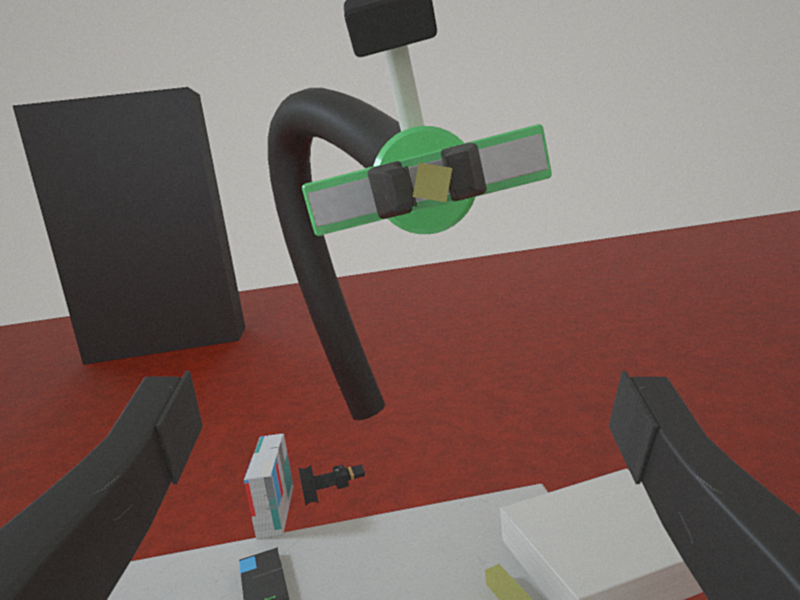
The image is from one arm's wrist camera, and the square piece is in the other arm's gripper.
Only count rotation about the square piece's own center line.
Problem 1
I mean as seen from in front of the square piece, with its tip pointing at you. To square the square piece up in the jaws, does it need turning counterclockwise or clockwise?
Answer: counterclockwise
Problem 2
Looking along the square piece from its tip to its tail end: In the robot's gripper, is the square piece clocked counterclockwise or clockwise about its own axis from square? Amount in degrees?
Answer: 23.0 degrees clockwise
